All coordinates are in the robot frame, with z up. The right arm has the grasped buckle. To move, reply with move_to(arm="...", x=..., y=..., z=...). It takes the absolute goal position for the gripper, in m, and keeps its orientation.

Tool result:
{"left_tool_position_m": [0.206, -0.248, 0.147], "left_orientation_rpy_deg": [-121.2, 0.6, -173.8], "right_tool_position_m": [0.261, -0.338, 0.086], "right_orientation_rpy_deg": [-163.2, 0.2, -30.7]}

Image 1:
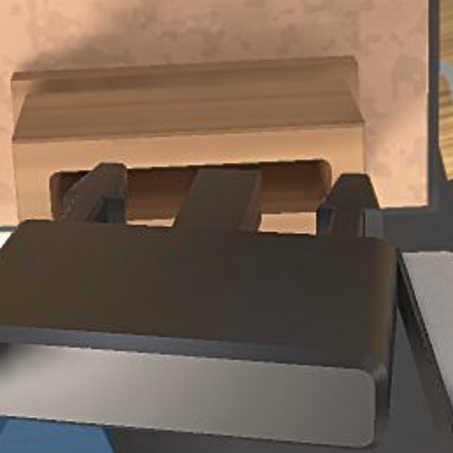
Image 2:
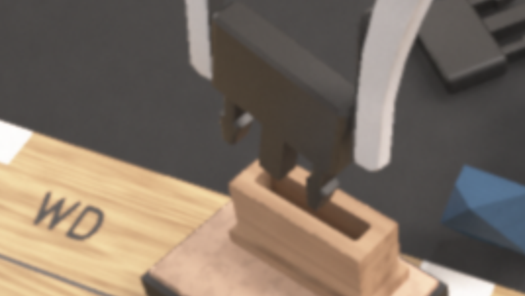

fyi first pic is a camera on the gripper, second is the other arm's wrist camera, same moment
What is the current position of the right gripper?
[0.261, -0.338, 0.086]
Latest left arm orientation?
[-121.2, 0.6, -173.8]
